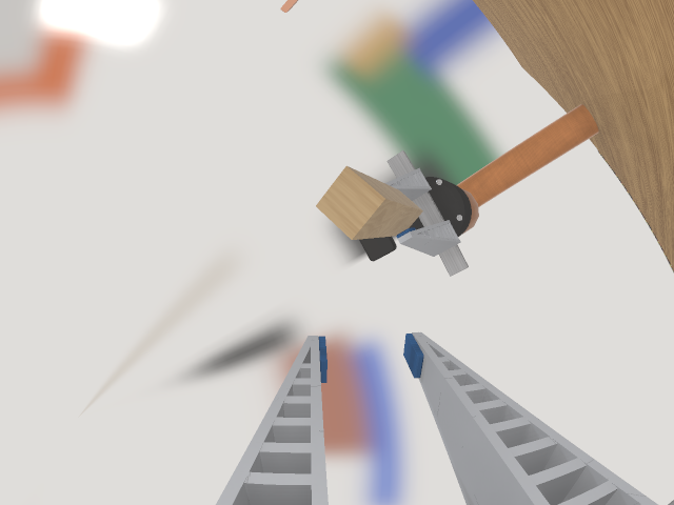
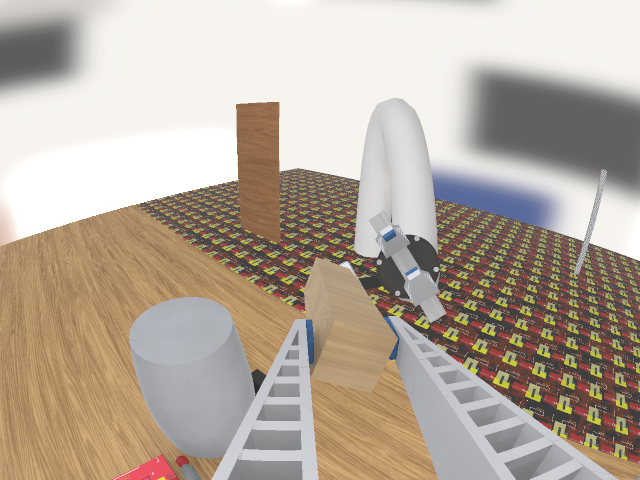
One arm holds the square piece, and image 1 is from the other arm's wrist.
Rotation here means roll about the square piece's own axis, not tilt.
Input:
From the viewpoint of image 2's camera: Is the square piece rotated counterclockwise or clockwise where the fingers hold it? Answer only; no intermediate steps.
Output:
Clockwise
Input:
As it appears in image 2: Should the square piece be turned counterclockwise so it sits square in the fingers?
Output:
Yes
